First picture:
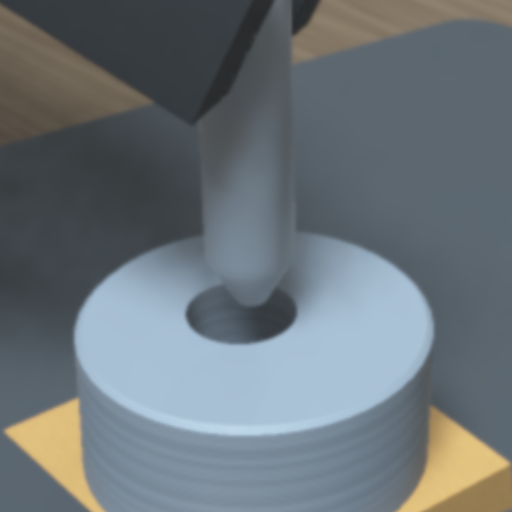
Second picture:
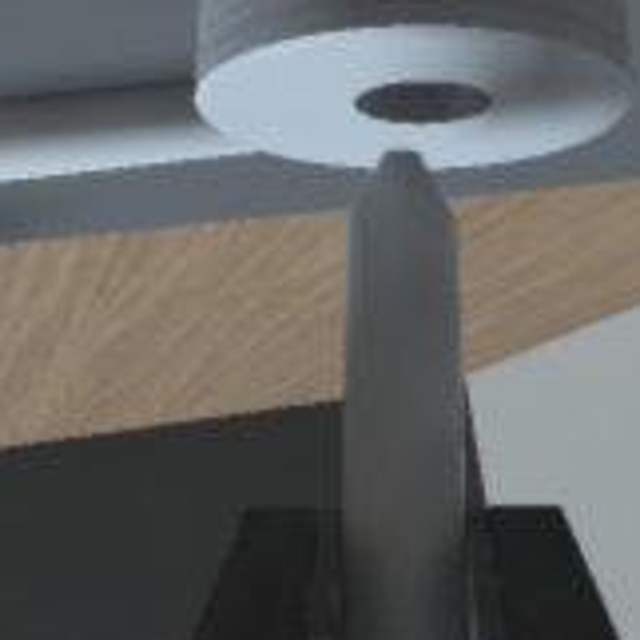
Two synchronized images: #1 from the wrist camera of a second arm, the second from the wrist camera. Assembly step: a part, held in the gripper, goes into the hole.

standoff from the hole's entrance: 4.6 mm
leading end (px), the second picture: [401, 154]
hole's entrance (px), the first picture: [241, 312]
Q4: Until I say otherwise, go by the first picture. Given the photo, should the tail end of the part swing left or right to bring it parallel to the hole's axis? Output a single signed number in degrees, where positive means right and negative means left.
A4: 1
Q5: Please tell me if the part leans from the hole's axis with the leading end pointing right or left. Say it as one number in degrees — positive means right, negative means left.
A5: 1
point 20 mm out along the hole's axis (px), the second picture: [428, 302]
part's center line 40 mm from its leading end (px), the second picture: [404, 587]
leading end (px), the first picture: [251, 297]
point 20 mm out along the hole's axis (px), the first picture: [239, 181]
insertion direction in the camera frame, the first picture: [-0.07, 0.87, 0.48]
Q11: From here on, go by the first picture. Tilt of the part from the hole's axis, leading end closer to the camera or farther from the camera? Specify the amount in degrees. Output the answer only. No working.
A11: 0 deg
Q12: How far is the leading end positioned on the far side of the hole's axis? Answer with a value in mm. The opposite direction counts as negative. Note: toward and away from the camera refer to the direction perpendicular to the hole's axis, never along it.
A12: -3.3
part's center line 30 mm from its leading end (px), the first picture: [245, 93]
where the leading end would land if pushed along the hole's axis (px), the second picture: [400, 111]
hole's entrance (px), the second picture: [423, 103]
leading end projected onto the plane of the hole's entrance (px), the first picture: [252, 326]
